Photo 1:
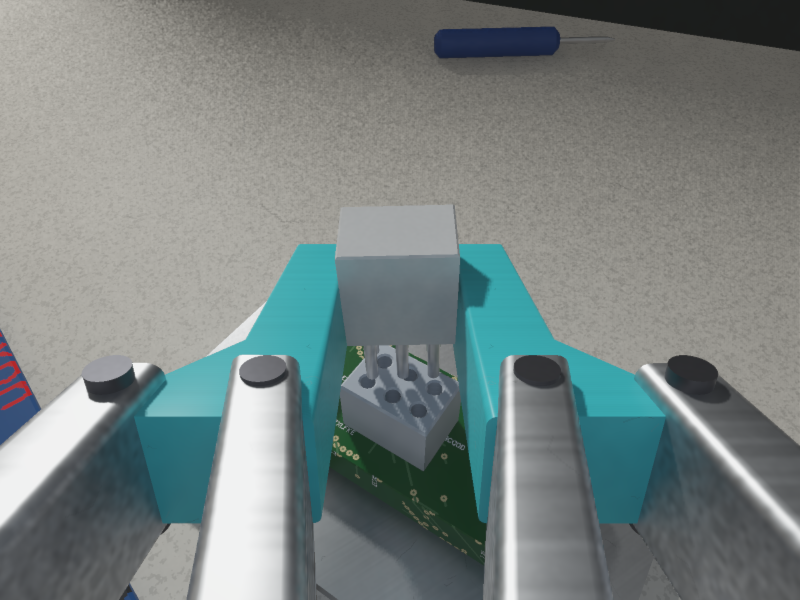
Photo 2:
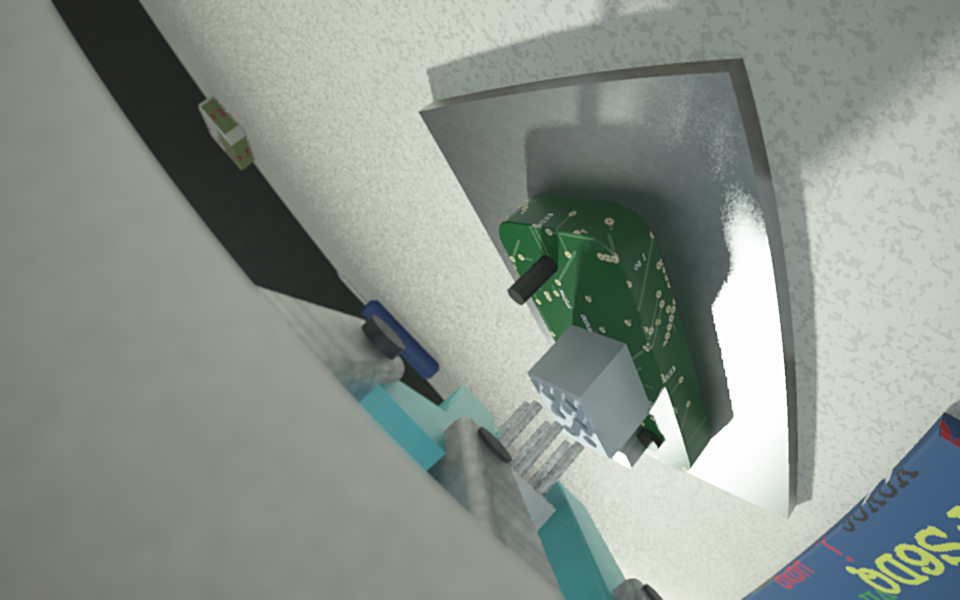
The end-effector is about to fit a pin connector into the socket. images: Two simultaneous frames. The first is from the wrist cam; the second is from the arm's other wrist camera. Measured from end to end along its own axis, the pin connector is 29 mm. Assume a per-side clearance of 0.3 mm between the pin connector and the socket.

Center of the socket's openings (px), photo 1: [401, 384]
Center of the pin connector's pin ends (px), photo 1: [402, 362]
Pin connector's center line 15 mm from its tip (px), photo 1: [400, 300]
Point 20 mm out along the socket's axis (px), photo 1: [401, 304]
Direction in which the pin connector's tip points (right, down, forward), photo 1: [0.03, 0.70, 0.72]
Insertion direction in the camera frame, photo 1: [0.00, 0.68, 0.73]
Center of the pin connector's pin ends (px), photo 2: [554, 424]
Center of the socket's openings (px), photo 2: [569, 418]
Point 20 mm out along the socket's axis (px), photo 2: [486, 508]
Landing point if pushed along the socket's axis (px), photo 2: [560, 417]
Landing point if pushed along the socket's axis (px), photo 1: [402, 367]
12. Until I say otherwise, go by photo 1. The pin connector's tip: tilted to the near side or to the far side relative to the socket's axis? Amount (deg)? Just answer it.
1.4 degrees to the near side
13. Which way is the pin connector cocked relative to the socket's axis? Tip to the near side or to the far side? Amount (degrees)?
1.4 degrees to the near side
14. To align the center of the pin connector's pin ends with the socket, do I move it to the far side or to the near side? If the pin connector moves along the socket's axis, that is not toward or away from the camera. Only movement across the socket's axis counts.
Near side
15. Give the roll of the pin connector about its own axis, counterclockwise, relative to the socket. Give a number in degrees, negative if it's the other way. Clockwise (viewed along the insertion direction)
33.2
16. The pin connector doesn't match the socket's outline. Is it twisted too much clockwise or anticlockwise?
anticlockwise
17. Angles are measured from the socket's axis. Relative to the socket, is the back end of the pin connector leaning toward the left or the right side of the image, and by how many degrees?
Toward the left side, 1.8 degrees
